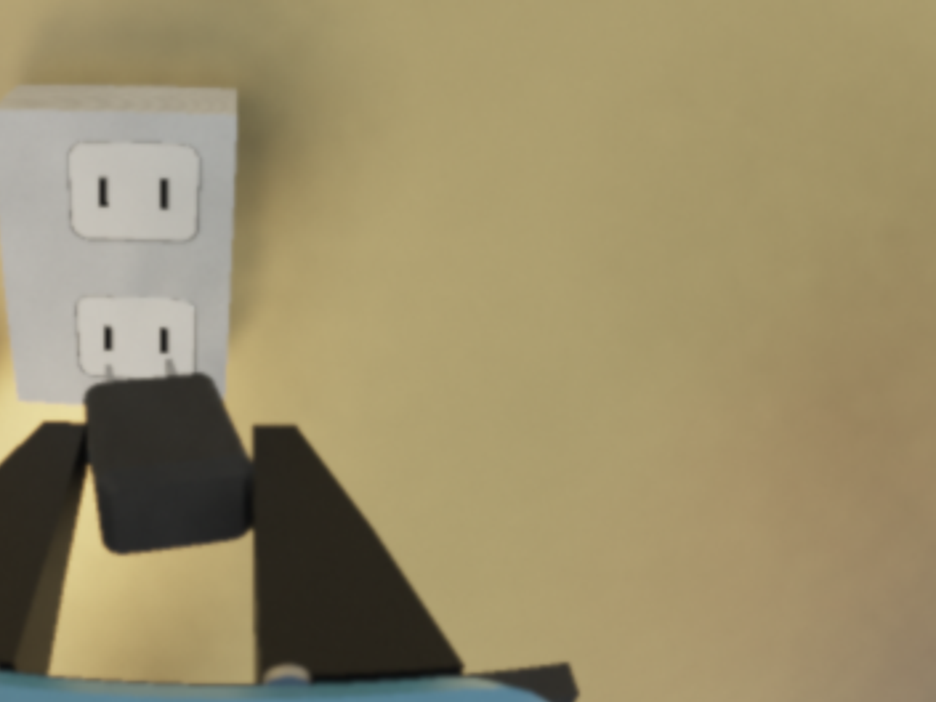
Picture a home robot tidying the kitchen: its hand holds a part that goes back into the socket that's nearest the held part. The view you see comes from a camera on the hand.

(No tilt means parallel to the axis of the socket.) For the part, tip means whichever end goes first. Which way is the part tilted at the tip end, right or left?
Left
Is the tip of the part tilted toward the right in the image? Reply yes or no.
no
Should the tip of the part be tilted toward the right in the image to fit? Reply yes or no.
yes
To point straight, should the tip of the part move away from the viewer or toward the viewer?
toward
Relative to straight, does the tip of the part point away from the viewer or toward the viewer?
away
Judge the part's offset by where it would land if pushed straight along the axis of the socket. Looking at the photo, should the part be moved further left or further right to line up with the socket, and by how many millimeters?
Further left, 2.1 mm
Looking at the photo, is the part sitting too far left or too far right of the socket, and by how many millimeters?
Too far right, 2.1 mm
